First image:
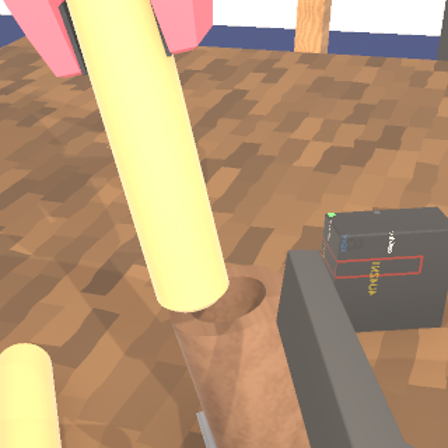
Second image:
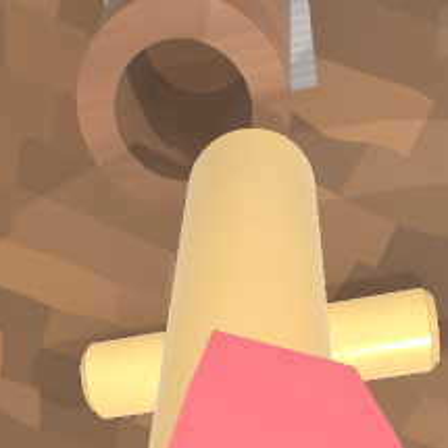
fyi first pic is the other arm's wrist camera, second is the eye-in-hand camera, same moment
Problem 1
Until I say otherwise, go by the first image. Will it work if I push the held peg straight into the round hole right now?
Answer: No. Tilt the held peg's back end 2.7° left, pivoting on its leading end. Shift the held peg 7.7 mm right and 9.5 mm away from the camera. Then guide it straight in.
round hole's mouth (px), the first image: (227, 299)
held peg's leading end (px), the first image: (194, 295)
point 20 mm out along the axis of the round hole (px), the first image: (207, 235)
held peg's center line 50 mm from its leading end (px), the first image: (143, 110)
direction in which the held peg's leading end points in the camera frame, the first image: [0.28, 0.79, 0.55]
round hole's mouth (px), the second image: (183, 114)
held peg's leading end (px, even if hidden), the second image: (251, 187)
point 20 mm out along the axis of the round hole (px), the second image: (170, 180)
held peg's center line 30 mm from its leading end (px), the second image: (248, 299)
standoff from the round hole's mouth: 10.0 mm
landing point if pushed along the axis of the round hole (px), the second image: (253, 155)
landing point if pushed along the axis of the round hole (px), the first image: (204, 326)
